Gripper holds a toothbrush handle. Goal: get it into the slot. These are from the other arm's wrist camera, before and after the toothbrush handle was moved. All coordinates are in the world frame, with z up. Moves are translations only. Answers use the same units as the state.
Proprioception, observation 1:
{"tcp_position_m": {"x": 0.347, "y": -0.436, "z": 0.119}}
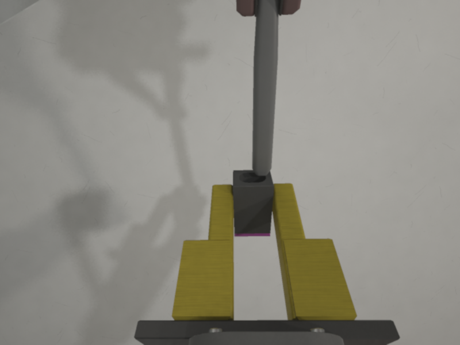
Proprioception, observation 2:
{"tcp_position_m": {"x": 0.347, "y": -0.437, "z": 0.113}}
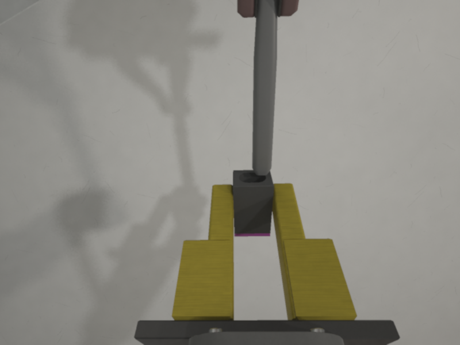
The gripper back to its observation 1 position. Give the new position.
{"x": 0.347, "y": -0.436, "z": 0.119}
